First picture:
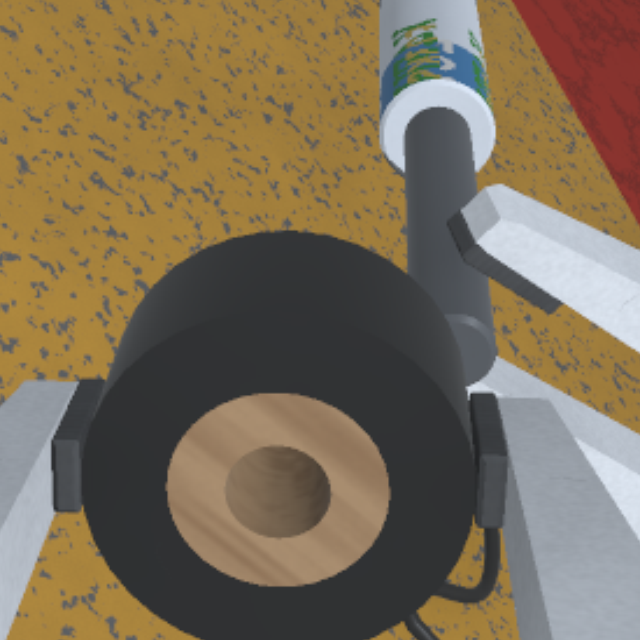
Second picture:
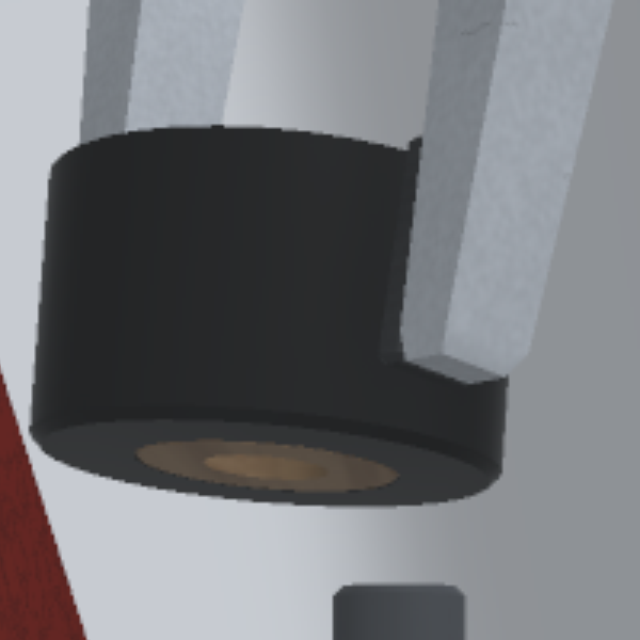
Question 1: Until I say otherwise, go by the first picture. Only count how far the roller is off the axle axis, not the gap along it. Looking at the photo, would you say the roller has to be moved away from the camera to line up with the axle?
Yes
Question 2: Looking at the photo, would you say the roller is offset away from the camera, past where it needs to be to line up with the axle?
No
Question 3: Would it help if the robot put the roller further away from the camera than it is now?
Yes
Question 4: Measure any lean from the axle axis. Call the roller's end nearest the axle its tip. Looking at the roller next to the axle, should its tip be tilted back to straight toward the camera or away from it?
Its tip should be tilted back toward the camera.
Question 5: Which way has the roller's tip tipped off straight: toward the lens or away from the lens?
Away from the lens, by 5.3°.
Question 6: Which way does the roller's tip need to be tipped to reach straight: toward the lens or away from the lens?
Toward the lens, by 5.3°.
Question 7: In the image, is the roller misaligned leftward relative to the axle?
Yes
